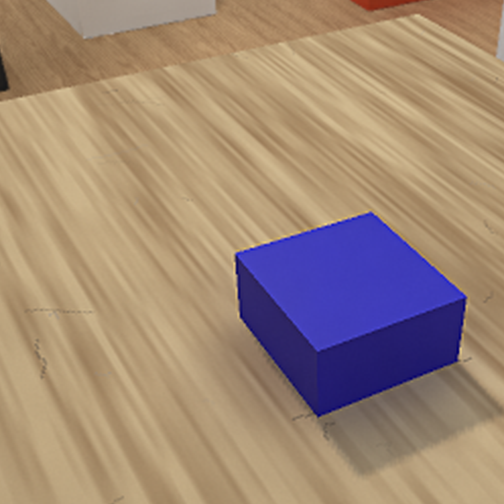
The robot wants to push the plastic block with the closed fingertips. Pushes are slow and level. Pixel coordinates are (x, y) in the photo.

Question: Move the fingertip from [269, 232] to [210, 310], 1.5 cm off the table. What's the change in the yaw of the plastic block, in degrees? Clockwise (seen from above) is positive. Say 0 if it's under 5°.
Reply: -23
